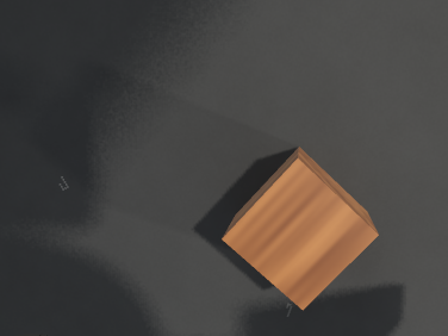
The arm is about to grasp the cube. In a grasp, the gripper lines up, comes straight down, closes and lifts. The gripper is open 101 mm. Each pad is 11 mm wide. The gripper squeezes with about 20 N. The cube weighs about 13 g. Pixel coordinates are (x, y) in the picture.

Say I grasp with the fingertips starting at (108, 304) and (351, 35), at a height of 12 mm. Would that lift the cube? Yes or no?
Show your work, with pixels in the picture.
Way in: clear.
Between the pads: nothing. They close 4 mm to the side of it.
Answer: No
